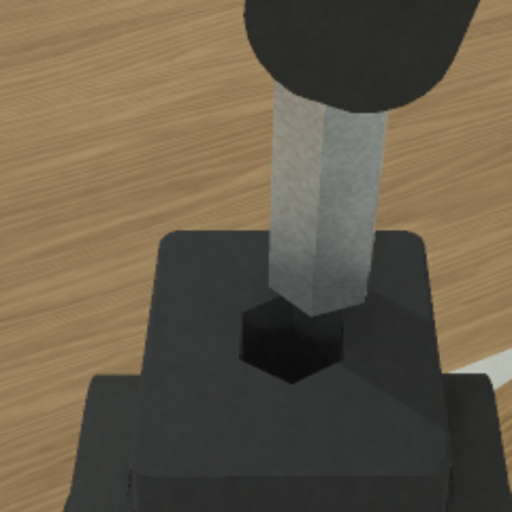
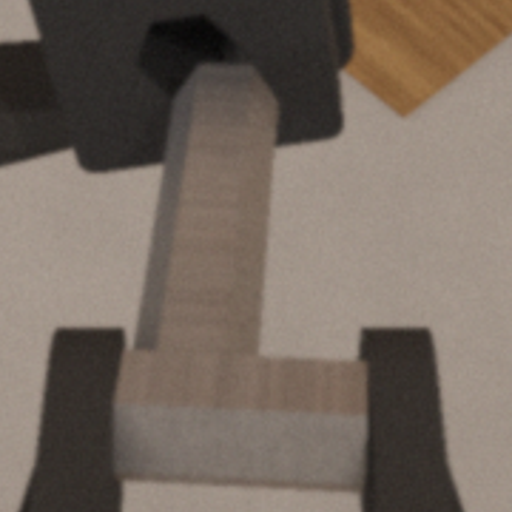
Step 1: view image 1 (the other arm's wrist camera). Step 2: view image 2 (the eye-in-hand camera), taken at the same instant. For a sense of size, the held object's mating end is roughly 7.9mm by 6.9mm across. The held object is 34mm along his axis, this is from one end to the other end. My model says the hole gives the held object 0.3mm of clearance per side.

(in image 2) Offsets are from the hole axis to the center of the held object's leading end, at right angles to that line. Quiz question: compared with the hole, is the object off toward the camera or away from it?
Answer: Away from it
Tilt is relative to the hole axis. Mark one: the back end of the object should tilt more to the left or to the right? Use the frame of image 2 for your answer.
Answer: right
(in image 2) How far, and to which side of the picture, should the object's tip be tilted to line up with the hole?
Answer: 4° to the left
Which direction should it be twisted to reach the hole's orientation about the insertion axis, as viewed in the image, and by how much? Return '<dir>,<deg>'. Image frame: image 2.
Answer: counterclockwise,11
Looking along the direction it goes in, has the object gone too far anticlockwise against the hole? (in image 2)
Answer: No
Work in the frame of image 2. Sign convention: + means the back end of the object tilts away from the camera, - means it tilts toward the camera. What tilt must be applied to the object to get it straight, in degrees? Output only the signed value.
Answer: -2
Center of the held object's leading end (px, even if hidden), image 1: (320, 277)
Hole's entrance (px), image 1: (291, 335)
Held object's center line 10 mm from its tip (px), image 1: (327, 180)
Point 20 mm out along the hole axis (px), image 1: (293, 118)
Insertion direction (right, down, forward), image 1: [-0.02, 0.82, 0.57]
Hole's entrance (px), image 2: (187, 56)
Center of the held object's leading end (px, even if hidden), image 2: (226, 96)
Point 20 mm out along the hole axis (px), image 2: (176, 232)
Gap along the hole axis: 3.1 mm
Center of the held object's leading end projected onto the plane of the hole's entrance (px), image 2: (227, 72)
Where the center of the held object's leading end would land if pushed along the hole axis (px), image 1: (319, 306)
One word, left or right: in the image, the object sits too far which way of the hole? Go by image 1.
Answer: right
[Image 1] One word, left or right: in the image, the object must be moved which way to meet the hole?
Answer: left
